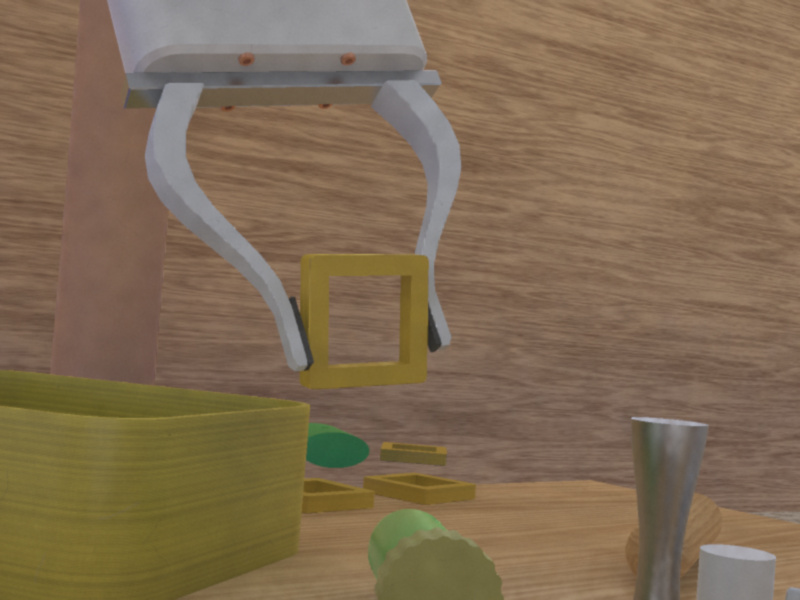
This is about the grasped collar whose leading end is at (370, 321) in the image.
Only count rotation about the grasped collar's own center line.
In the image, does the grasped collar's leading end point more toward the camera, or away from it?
toward

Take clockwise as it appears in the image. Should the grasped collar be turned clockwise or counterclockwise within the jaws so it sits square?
counterclockwise
